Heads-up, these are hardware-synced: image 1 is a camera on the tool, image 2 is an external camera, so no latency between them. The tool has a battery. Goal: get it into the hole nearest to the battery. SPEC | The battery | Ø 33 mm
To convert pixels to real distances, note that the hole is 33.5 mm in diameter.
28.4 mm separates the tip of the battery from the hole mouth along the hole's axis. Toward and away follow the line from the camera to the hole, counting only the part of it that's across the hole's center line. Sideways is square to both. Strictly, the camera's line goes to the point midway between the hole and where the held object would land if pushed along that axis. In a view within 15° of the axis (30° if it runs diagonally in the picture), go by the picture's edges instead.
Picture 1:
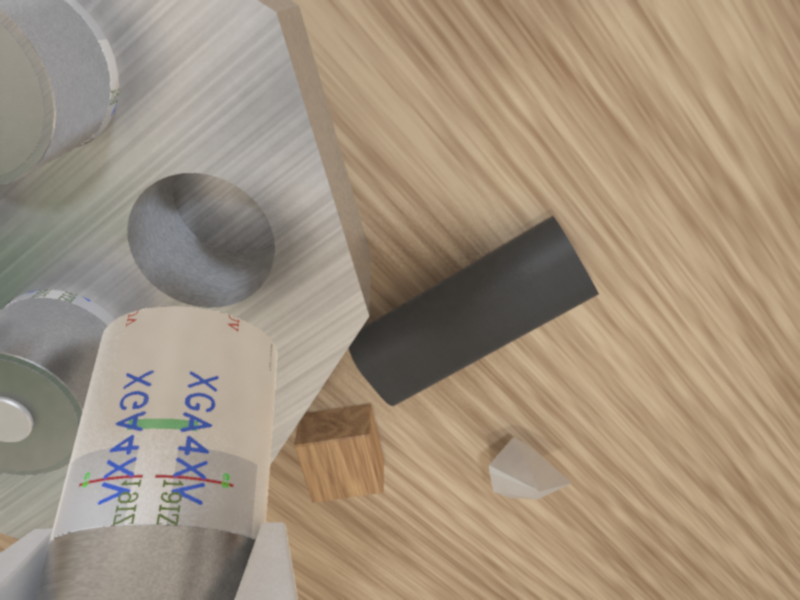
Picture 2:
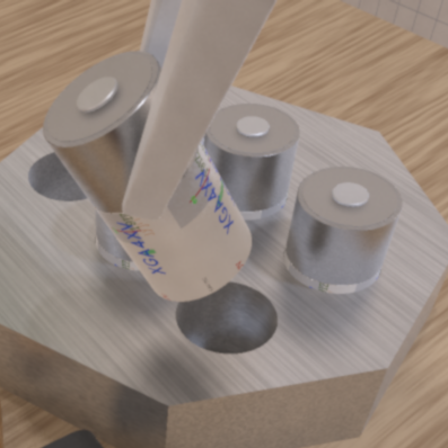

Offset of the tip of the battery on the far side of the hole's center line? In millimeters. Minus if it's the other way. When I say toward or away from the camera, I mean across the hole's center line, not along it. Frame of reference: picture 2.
-5.5
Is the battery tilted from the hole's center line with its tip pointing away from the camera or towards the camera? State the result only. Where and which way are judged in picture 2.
Away
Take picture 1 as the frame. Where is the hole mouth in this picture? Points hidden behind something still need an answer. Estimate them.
[201, 243]
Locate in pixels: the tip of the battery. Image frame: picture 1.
[192, 350]
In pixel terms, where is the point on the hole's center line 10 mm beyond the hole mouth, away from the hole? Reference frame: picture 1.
[189, 261]
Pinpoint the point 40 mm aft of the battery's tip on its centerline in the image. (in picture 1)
[158, 567]
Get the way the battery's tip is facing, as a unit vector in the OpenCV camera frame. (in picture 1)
[-0.05, -0.83, 0.56]
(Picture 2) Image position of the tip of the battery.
[199, 258]
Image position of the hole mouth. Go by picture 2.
[226, 316]
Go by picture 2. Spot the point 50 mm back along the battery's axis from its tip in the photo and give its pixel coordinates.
[119, 131]
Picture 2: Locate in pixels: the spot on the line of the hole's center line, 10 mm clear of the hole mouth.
[229, 294]
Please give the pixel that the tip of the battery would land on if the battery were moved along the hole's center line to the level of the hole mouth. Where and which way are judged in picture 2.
[192, 324]
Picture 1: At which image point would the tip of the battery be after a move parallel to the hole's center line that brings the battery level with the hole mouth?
[225, 286]
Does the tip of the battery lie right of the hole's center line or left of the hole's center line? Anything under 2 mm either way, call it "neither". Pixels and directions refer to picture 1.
Right
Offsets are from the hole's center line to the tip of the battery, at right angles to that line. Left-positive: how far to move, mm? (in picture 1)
9.5 mm
